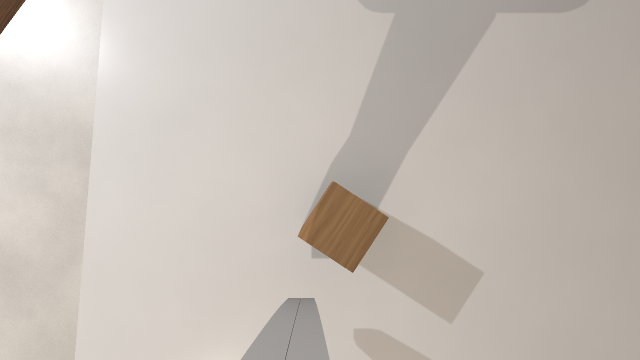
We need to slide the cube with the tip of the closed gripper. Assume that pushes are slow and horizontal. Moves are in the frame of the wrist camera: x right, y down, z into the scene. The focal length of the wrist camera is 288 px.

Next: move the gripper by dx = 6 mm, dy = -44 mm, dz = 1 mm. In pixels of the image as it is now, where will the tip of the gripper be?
(311, 223)

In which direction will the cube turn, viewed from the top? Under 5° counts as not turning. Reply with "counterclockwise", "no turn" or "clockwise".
clockwise

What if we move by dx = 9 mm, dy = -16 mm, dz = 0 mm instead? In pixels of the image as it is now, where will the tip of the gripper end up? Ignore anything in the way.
(318, 275)

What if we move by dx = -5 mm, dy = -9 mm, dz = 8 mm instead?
(293, 282)

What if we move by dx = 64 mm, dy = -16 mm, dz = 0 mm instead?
(418, 274)

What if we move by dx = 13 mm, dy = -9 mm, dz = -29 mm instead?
(325, 312)

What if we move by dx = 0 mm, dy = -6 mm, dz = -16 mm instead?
(299, 305)
